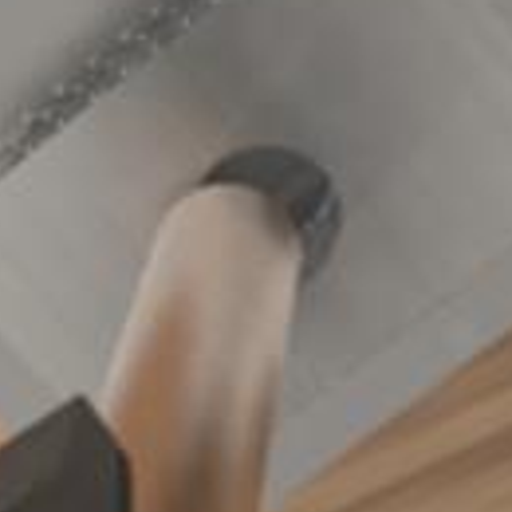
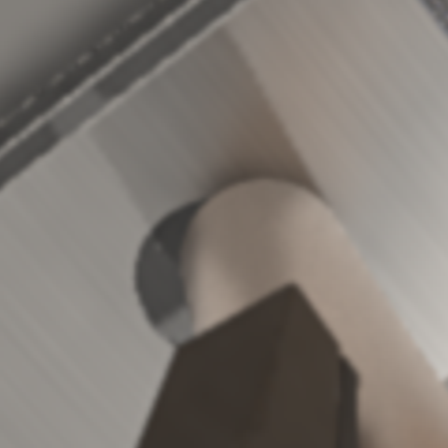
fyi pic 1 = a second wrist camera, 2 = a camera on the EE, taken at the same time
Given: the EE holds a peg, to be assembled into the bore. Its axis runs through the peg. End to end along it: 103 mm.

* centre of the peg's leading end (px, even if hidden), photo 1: [229, 246]
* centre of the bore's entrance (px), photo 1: [266, 219]
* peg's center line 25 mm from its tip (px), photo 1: [210, 323]
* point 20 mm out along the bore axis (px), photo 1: [268, 260]
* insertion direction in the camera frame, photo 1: [0.04, -0.30, 0.95]
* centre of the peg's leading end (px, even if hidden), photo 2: [262, 257]
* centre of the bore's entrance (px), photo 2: [220, 280]
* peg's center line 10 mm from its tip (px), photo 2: [271, 278]
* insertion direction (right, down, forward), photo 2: [-0.07, -0.21, 0.98]
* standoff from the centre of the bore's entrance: 1.3 mm
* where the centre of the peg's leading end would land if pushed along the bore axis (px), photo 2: [262, 253]
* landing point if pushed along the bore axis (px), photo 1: [229, 244]

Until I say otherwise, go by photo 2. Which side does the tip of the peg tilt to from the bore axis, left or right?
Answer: left

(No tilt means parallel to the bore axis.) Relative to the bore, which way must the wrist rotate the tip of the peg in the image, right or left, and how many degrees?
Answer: Right, 5 degrees

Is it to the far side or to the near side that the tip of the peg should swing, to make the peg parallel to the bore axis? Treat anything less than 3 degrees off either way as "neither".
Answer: near side

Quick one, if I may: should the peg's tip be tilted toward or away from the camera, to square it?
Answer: Toward

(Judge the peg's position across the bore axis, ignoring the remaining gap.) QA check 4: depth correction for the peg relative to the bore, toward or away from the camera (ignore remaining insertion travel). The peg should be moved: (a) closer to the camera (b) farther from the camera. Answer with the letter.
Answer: b

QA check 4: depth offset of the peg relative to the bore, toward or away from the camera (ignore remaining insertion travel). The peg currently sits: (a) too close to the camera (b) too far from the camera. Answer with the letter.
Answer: a
